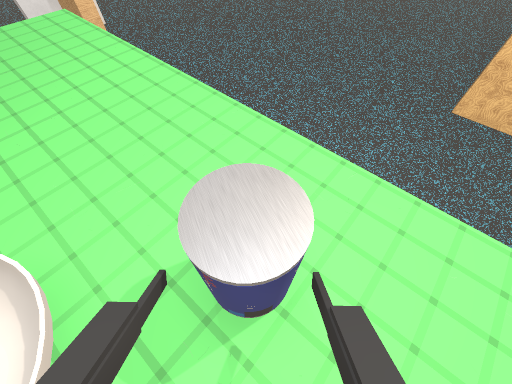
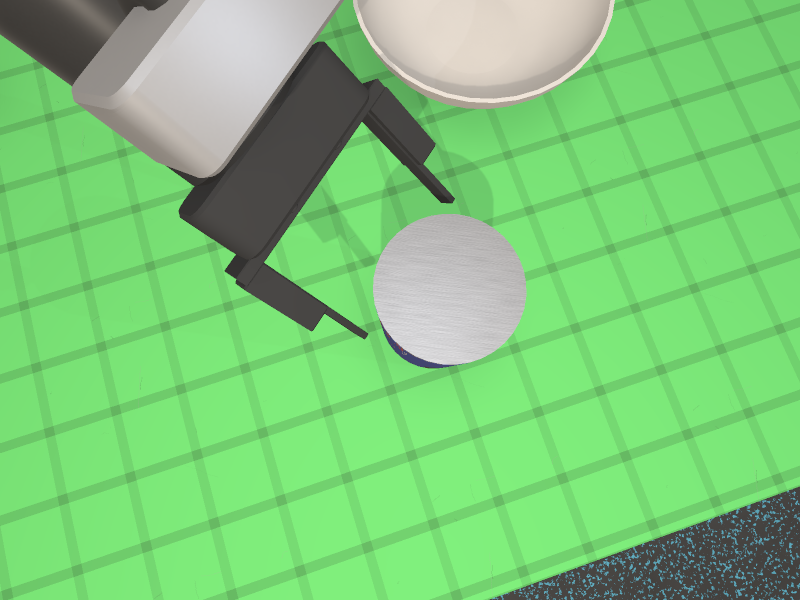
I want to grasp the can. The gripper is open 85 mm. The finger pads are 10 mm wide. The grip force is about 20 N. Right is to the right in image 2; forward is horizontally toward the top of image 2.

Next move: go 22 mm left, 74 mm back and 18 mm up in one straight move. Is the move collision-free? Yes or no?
No
